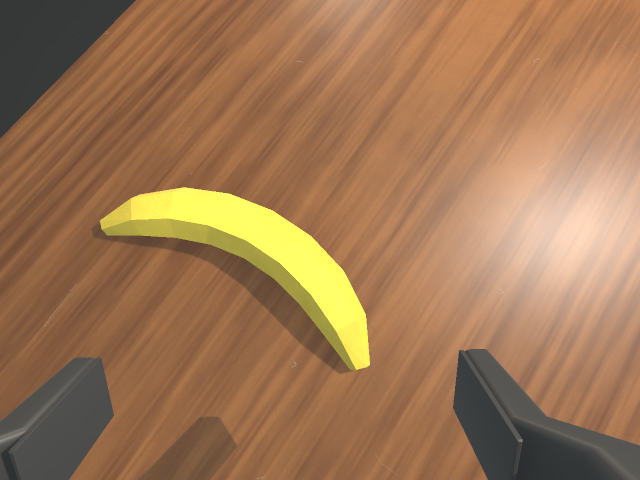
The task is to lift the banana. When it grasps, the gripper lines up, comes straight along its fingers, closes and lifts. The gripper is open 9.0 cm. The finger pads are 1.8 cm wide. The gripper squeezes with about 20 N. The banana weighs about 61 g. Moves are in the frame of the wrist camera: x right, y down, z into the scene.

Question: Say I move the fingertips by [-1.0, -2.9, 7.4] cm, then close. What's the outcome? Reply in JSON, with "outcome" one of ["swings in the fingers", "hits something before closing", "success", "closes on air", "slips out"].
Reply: {"outcome": "slips out"}

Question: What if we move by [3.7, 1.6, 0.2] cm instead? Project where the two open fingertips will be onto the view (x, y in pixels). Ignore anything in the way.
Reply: [254, 445] and [592, 437]

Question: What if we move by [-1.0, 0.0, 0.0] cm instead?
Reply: [70, 386] and [417, 379]

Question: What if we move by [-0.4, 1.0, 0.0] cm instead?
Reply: [92, 426] and [439, 419]

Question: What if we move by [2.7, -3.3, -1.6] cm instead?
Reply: [189, 264] and [605, 255]
